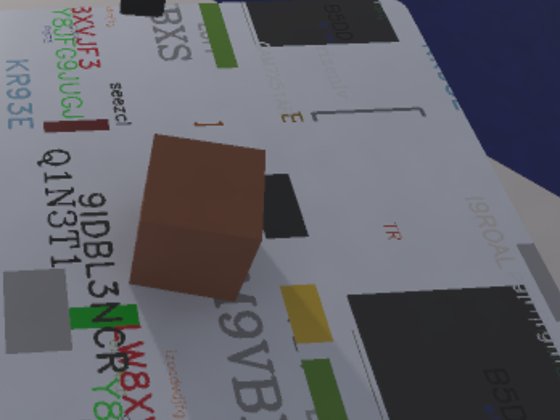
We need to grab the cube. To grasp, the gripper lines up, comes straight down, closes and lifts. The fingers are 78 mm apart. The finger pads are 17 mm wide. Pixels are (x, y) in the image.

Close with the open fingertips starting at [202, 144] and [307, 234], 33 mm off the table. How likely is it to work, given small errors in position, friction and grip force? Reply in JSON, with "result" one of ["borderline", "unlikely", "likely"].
{"result": "unlikely"}
